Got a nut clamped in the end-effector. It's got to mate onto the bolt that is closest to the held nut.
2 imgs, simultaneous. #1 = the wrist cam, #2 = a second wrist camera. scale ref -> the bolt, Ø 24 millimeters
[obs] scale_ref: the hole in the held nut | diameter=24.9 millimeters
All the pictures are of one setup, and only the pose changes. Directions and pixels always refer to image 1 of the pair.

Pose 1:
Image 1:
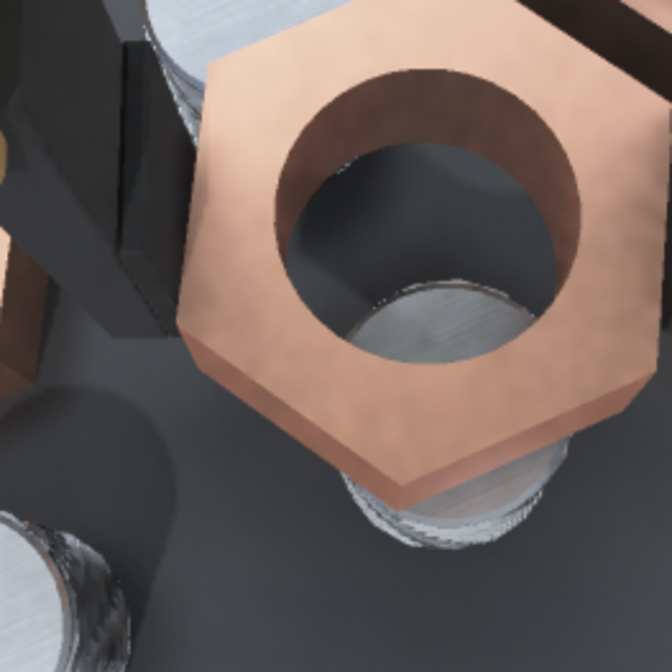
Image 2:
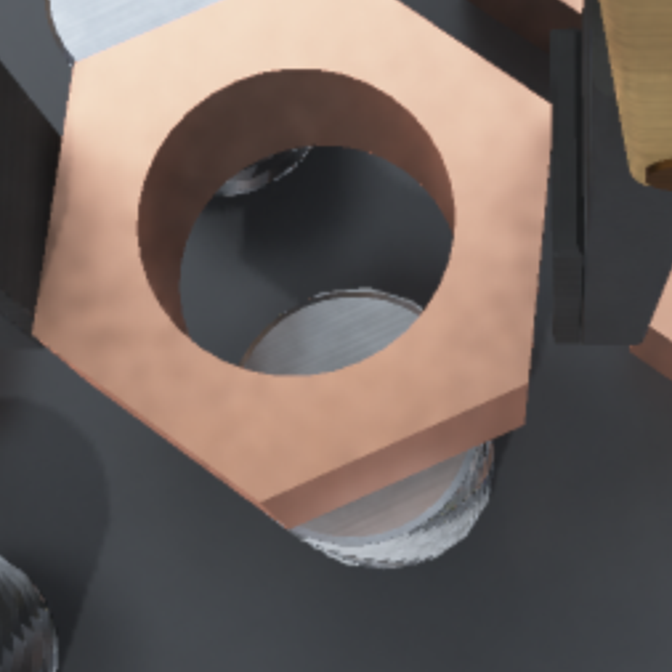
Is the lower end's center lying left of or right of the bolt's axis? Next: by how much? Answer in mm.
Left, 2 mm

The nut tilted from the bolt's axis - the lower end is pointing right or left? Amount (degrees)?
Left, 2°

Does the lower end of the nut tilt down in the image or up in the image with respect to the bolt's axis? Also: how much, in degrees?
Down, 2°

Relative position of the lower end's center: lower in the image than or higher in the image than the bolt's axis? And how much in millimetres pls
Higher, 11 mm

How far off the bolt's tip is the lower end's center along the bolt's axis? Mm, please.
5 mm

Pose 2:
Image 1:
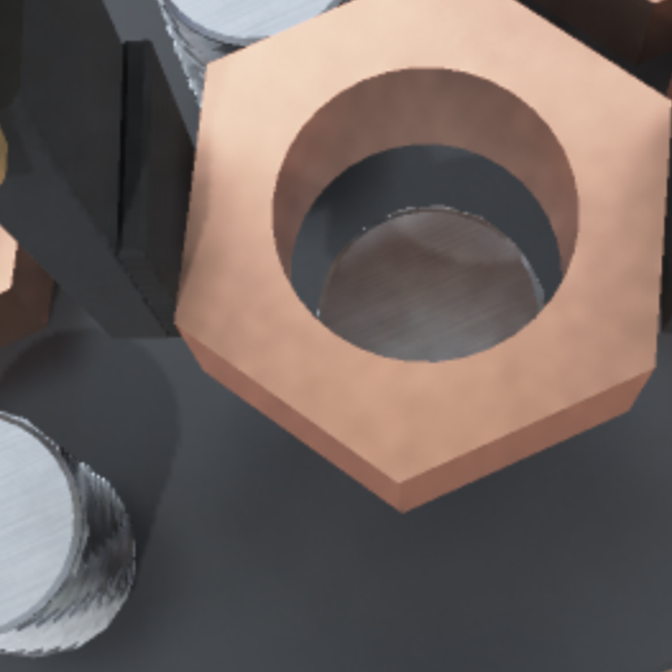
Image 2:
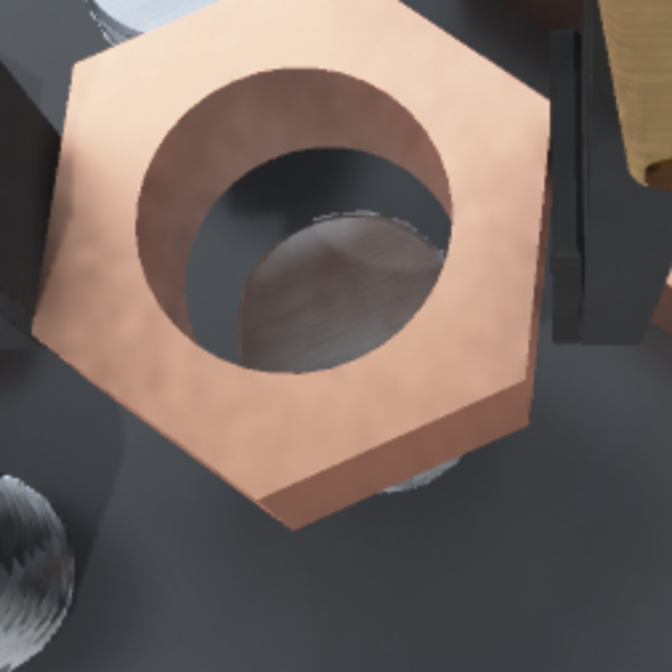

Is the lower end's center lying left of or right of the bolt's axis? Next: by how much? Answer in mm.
0 mm

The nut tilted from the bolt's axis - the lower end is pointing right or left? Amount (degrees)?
0°

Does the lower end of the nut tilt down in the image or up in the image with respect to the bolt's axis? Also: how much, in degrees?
0°

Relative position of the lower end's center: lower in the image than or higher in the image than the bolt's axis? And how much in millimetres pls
0 mm

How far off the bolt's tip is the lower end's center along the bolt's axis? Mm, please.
18 mm
